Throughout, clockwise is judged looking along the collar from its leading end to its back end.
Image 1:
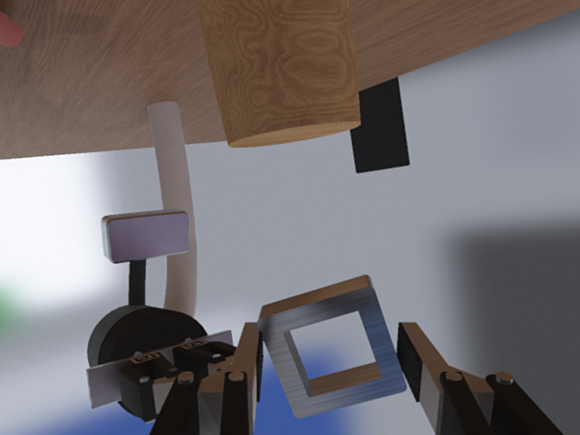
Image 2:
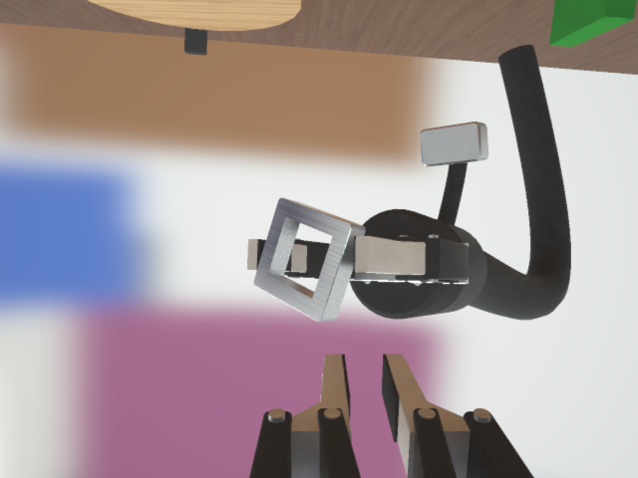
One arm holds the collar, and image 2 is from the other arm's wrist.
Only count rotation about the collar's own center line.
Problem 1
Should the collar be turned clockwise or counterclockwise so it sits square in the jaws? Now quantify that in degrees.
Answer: 20.0° counterclockwise

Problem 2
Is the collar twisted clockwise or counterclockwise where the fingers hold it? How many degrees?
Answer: 20.0° clockwise
